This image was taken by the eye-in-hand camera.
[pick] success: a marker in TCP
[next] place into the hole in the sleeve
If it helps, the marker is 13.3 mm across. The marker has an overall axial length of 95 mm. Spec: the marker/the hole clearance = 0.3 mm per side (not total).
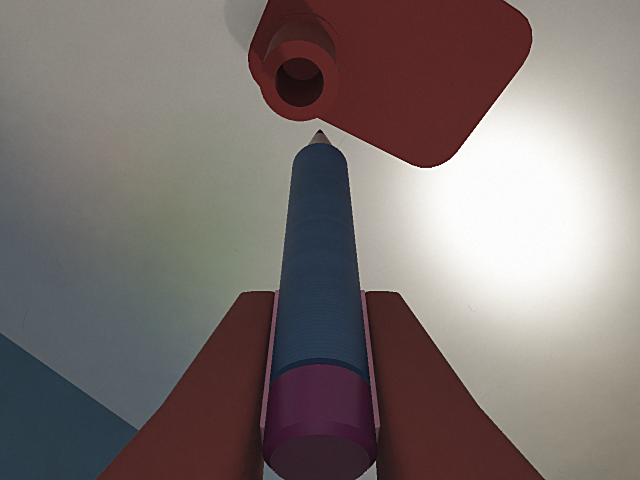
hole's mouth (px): (299, 82)
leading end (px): (319, 131)
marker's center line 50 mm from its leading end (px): (319, 234)
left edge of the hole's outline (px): (274, 81)
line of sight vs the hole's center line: 17°
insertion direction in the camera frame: [0.00, -0.58, 0.81]
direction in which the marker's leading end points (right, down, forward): [0.00, -0.58, 0.81]
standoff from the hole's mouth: 9.7 mm
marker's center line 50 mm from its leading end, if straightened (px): (319, 234)
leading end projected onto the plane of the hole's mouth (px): (319, 118)
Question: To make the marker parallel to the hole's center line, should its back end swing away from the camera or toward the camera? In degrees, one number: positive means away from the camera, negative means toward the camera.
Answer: 0
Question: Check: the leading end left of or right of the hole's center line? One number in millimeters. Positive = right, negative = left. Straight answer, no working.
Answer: 6.5
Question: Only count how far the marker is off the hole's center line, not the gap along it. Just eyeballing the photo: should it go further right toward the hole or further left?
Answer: It should go further left.
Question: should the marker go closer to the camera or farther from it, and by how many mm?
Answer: closer to the camera, 10.2 mm
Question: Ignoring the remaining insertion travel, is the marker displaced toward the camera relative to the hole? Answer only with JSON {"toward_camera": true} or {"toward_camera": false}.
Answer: {"toward_camera": false}
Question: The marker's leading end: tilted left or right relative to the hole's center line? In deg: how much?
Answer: 0°
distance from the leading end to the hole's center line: 12.1 mm
